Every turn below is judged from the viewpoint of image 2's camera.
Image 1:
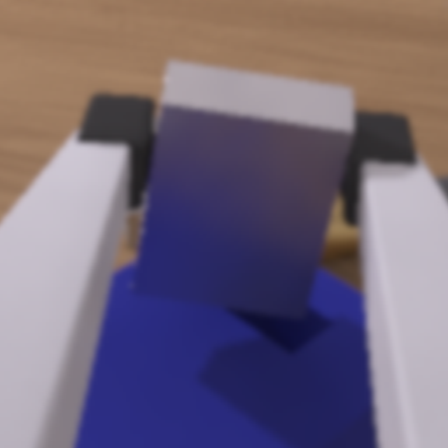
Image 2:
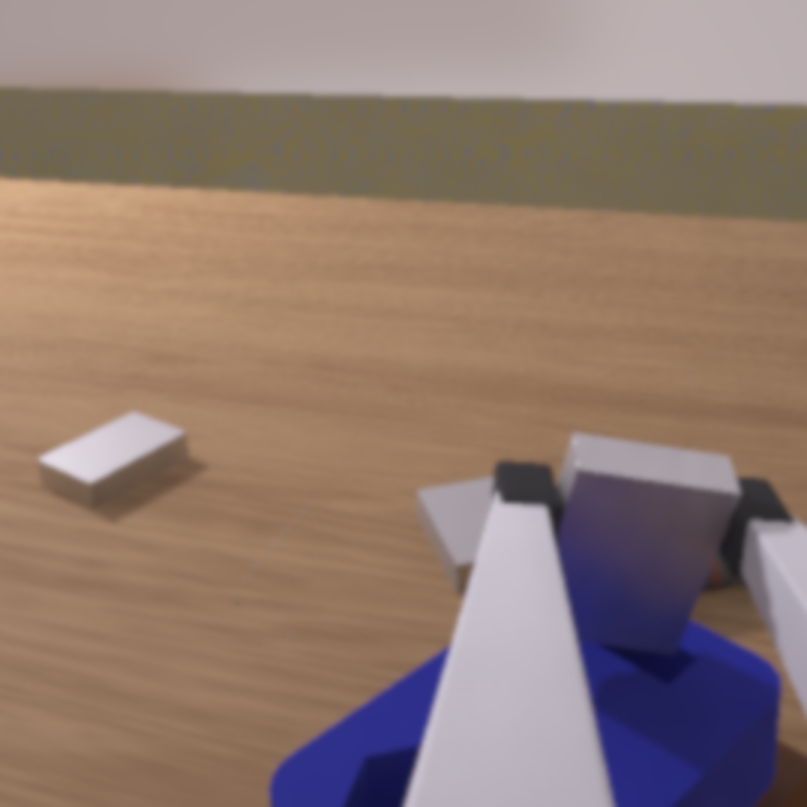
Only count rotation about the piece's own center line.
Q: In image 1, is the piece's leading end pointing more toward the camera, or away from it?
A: away

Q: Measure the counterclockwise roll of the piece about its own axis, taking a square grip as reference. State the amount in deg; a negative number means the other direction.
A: 0

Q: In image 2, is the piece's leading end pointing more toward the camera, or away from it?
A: away
